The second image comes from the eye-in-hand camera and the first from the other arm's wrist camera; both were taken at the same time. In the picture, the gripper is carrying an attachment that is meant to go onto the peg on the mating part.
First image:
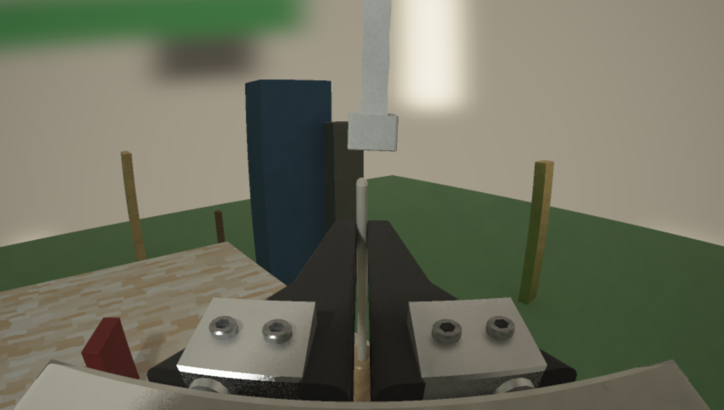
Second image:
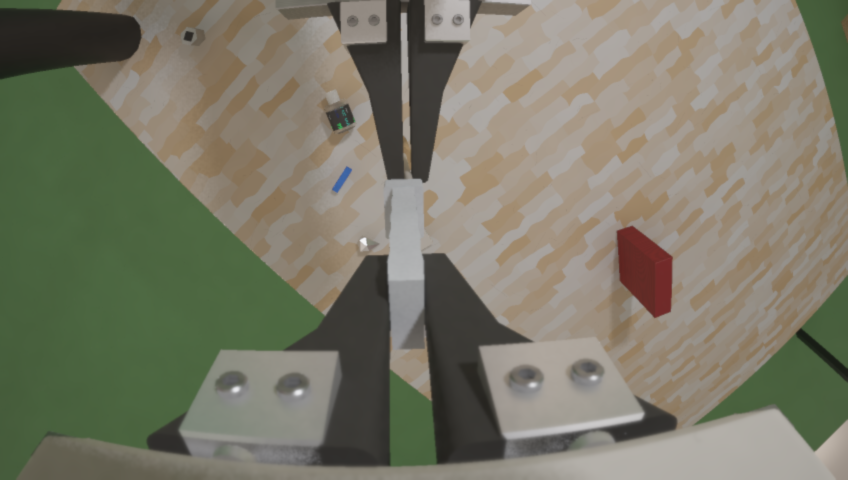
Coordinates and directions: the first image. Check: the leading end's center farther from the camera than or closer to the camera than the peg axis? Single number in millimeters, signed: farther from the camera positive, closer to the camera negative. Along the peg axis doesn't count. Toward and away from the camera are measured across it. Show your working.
The first image: leading end at (371, 146), peg at (362, 180)
The second image: leading end at (403, 204), peg at (409, 190)
Let g be the gap along the axis, d the offset away from the first image's camera, and s the offset to the right in the first image
s ≈ 2.7 mm
In the first image it looks 9.9 mm out along the axis: 0.97 g + 0.23 d = 9.9
In the second image it looks 4.3 mm out along the axis: 0.25 g + 0.95 d - 0.19 s = 4.3
Solving: g = 9.6 mm, d = 2.5 mm
Answer: 2.5
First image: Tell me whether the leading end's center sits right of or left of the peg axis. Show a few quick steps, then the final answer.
Leading end at (371, 146), peg at (362, 180)
Gap along the axis ≈ 9.5 mm
Pushed straight on, it lands at (371, 178)
Its miss has a component of 9.3 px right
Scale that way ≈ 3.37 px/mm
Offset = 9.3 / 3.37 = 2.8 mm
Answer: right
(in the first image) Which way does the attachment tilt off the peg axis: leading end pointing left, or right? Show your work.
Leading end at (371, 146)
30 mm back along its center line: (375, 45)
If it were straight, that would be at (371, 44)
The difference has a component of 3.5 px right
At about 3.49 px/mm, that's 3.5 / 3.49 = 1.0 mm
Its tail end leans asin(1.0 / 30) = 2° that way, so its leading end points left
Answer: left
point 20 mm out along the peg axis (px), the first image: (362, 111)
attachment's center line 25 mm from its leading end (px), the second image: (404, 228)
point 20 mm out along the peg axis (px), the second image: (413, 205)
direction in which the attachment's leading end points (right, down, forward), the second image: [-0.05, -0.38, 0.93]
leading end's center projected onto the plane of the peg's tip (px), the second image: (402, 197)
